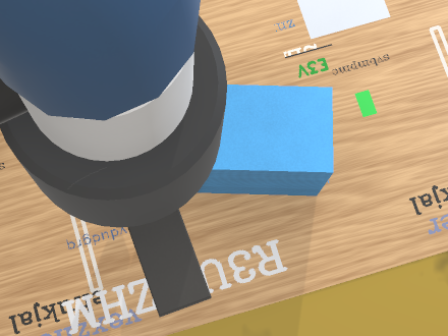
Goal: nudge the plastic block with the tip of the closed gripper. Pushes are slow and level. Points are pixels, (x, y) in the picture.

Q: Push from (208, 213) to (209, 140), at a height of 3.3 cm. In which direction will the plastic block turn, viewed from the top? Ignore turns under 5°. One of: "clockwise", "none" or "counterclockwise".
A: clockwise
